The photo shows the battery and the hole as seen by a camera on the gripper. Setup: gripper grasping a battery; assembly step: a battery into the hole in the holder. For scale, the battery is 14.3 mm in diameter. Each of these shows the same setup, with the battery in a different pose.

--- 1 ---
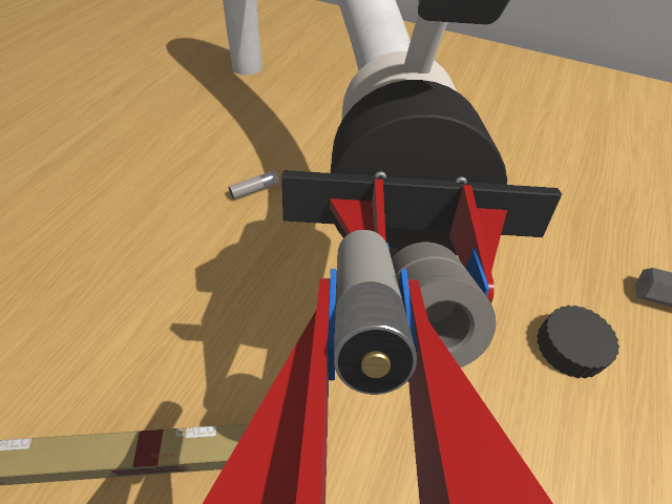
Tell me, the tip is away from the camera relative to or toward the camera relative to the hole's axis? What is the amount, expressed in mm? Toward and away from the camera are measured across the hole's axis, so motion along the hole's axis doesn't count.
toward, 31.0 mm
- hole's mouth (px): (444, 327)
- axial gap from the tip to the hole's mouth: 2.2 mm

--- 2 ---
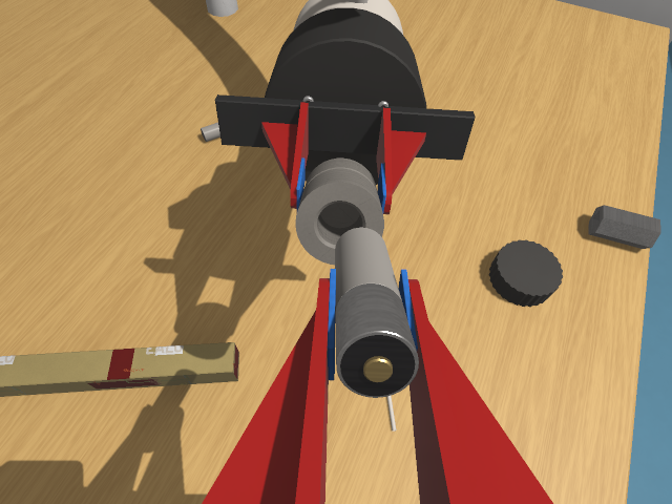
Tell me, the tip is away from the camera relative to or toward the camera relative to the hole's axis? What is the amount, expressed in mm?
toward, 3.5 mm
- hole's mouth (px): (339, 225)
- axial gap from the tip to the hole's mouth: 29.6 mm

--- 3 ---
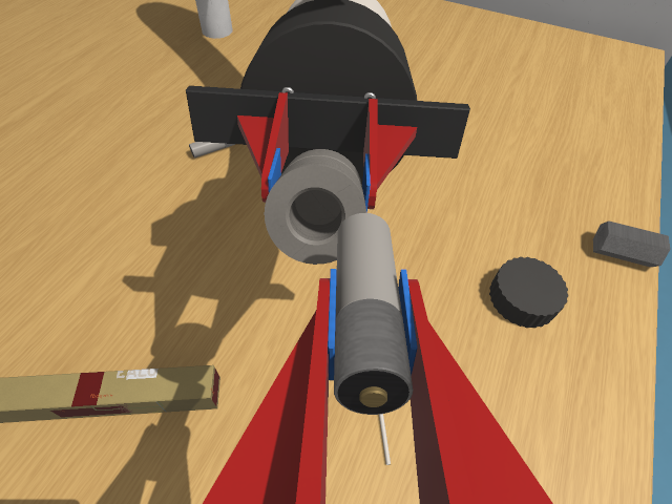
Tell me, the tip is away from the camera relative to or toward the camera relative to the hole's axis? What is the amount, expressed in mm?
away, 1.0 mm
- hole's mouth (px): (315, 216)
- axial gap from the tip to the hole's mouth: 12.1 mm

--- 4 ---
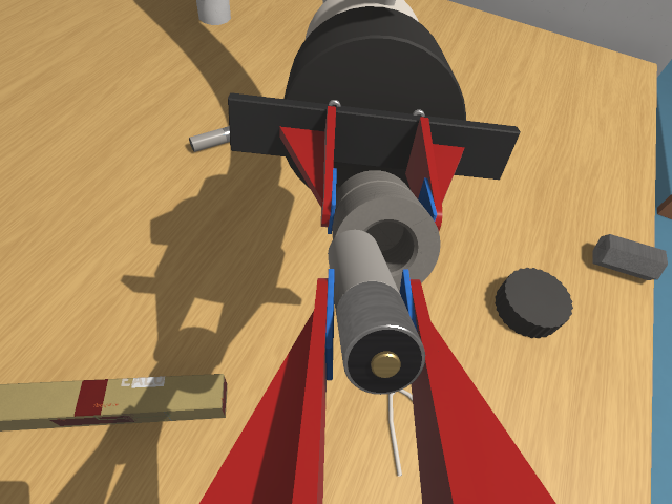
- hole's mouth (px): (387, 249)
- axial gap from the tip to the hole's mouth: 2.7 mm

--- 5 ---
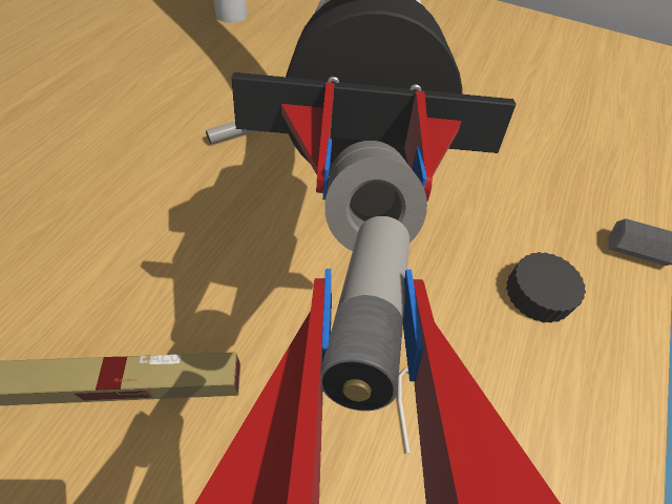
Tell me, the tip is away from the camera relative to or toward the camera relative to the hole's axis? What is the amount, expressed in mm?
away, 4.5 mm
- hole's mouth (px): (375, 209)
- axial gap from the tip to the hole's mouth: 13.8 mm

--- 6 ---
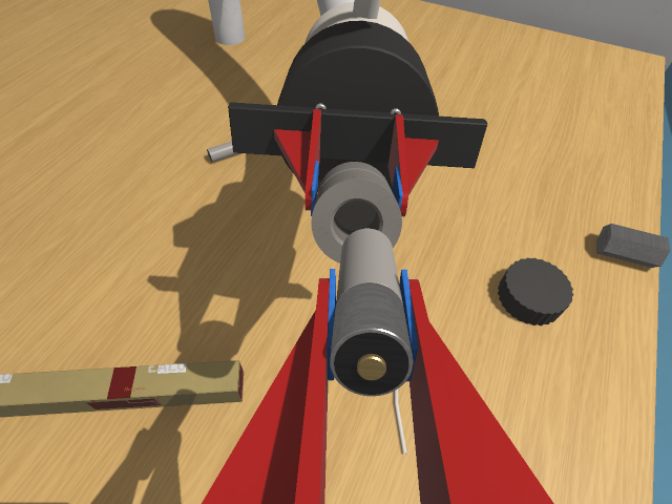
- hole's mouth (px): (356, 224)
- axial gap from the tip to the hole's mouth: 26.9 mm

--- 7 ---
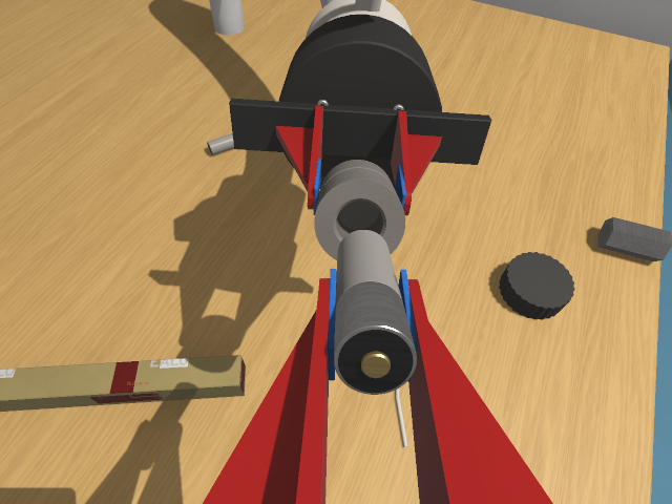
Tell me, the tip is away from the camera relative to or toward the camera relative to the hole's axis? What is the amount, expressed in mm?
0.0 mm
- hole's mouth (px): (359, 224)
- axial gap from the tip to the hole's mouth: 26.0 mm

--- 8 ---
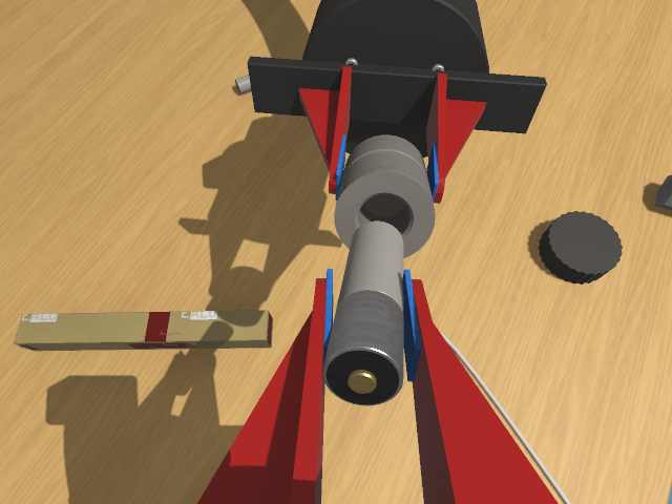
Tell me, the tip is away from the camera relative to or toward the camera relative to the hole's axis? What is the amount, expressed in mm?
toward, 0.1 mm
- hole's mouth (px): (384, 219)
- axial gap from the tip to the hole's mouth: 14.8 mm
